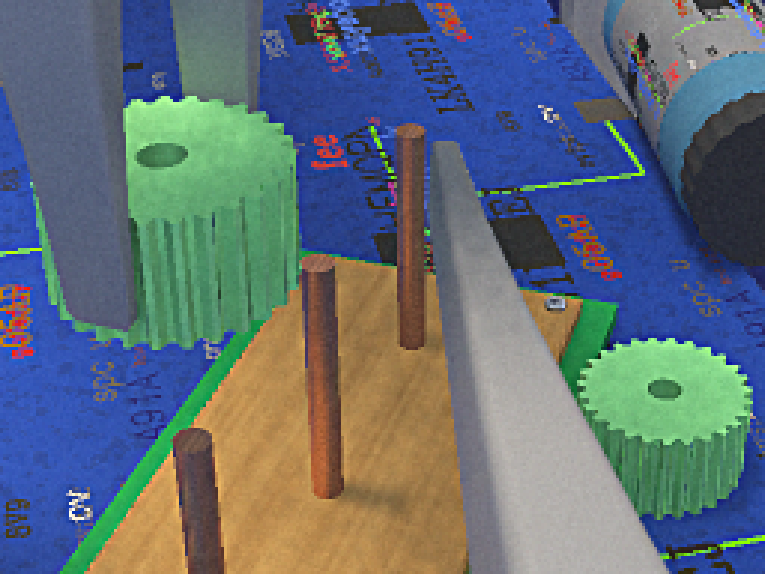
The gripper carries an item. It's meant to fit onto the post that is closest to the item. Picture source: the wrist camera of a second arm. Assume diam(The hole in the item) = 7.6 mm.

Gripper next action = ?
It's lined up and straight, so push it straight on.
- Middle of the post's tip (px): (192,440)
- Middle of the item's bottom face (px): (173,275)
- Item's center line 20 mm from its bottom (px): (162,158)
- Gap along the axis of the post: 31.8 mm
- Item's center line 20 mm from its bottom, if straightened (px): (161,158)
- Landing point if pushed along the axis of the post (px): (191,439)
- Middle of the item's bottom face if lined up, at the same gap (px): (174,275)
